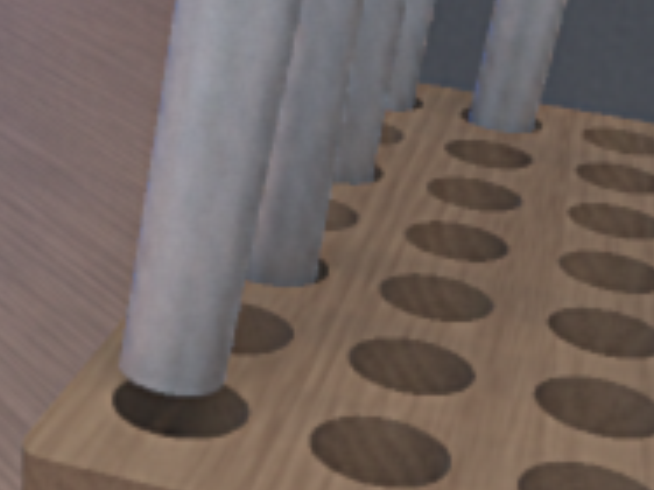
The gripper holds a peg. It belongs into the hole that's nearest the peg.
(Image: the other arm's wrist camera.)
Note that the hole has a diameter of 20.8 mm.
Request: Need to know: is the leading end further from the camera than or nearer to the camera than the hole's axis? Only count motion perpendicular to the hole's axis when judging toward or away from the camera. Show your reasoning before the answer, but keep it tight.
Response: Leading end at (171, 372), hole at (180, 404)
Gap along the axis ≈ 2.0 mm
Pushed straight in, it lands at (170, 384)
Its miss has a component of 19.5 px further from the camera
Scale that way ≈ 3.08 px/mm
Offset = 19.5 / 3.08 = 6.3 mm
So: further

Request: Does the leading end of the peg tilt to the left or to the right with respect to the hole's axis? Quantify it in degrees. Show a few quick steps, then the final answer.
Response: Leading end at (171, 372)
50 mm back along its center line: (236, 13)
If it were straight, that would be at (211, 14)
The difference has a component of 25.4 px to the right
At about 7.76 px/mm, that's 25.4 / 7.76 = 3.3 mm
Its tail end leans asin(3.3 / 50) = 4° that way, so its leading end points to the left
So: left, 4°

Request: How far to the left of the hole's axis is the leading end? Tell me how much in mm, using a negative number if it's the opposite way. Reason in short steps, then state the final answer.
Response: Leading end at (171, 372), hole at (180, 404)
Gap along the axis ≈ 2.0 mm
Pushed straight in, it lands at (170, 384)
Its miss has a component of 12.4 px to the left
Scale that way ≈ 6.62 px/mm
Offset = 12.4 / 6.62 = 1.9 mm
So: 1.9

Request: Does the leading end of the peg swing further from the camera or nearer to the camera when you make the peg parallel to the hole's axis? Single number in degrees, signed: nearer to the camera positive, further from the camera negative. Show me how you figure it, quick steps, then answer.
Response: Leading end at (171, 372)
50 mm back along its center line: (236, 13)
If it were straight, that would be at (211, 14)
The difference has a component of 5.6 px further from the camera
At about 1.83 px/mm, that's 5.6 / 1.83 = 3.1 mm
Its tail end leans asin(3.1 / 50) = 4° that way, so its leading end points nearer to the camera
So: -4

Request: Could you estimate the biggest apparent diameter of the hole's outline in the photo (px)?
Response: 138 px

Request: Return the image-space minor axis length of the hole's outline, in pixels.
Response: 65 px

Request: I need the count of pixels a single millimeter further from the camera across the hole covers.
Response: 3.2
